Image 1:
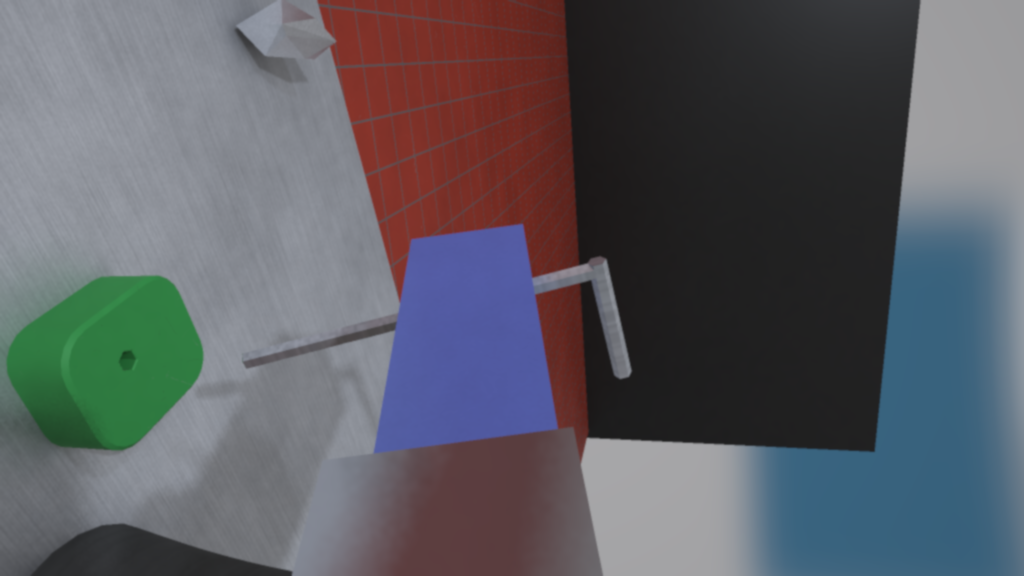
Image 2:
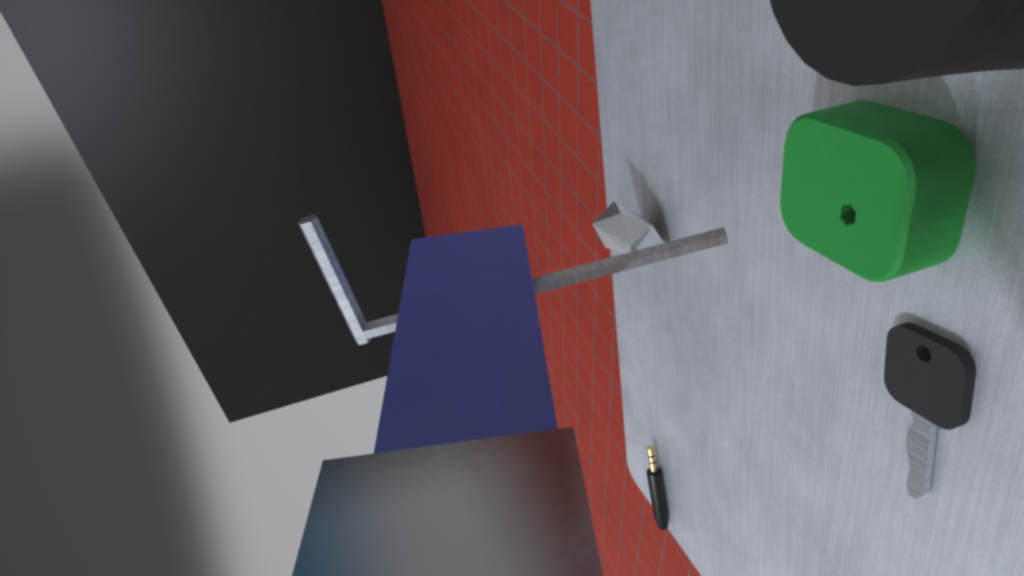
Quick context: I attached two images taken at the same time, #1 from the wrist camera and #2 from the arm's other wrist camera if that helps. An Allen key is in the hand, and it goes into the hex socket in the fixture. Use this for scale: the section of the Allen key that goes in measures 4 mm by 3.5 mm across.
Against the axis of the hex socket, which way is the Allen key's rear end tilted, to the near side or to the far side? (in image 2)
Far side
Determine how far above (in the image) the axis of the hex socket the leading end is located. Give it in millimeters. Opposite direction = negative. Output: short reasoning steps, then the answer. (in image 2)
Leading end at (724, 235), hex socket at (846, 214)
Gap along the axis ≈ 28.2 mm
Pushed straight in, it lands at (837, 203)
Its miss has a component of 13.2 px toward the top of the picture
Scale that way ≈ 4.63 px/mm
Offset = 13.2 / 4.63 = 2.9 mm
So: 2.9
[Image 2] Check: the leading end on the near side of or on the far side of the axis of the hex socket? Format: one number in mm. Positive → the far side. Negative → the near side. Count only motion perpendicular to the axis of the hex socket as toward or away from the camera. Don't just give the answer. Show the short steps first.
Image 2: leading end at (724, 235), hex socket at (846, 214)
Image 1: leading end at (245, 360), hex socket at (128, 360)
Let g be the gap along the axis, d the offset away from image 2's camera, and s the offset downward in image 2
s ≈ -2.9 mm
In image 2 it looks 22.7 mm out along the axis: 0.77 g + 0.64 d + 0.01 s = 22.7
In image 1 it looks -0.6 mm across the axis (down is positive): -0.94 d - 0.34 s = -0.6
Solving: g = 28.1 mm, d = 1.7 mm
So: 1.7
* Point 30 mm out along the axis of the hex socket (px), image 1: (243, 363)
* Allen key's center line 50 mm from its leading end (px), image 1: (461, 304)
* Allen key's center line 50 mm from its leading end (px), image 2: (494, 296)
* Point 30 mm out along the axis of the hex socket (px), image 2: (725, 249)
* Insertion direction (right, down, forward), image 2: [0.94, -0.26, 0.21]
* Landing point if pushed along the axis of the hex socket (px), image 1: (140, 358)
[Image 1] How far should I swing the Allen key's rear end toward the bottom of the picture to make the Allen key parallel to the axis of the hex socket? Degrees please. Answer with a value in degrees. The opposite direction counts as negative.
15
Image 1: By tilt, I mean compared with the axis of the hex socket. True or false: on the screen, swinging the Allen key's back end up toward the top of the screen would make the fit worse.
True
